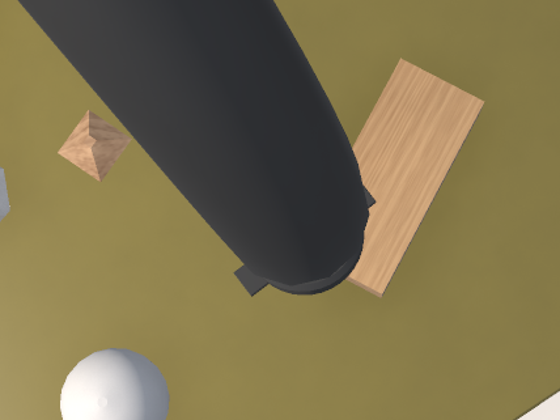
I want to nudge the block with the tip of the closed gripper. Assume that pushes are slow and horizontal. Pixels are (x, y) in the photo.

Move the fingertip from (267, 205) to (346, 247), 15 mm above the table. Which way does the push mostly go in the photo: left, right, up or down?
right

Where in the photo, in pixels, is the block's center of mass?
(391, 179)

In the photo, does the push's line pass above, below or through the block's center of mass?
Below it

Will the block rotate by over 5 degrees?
Yes
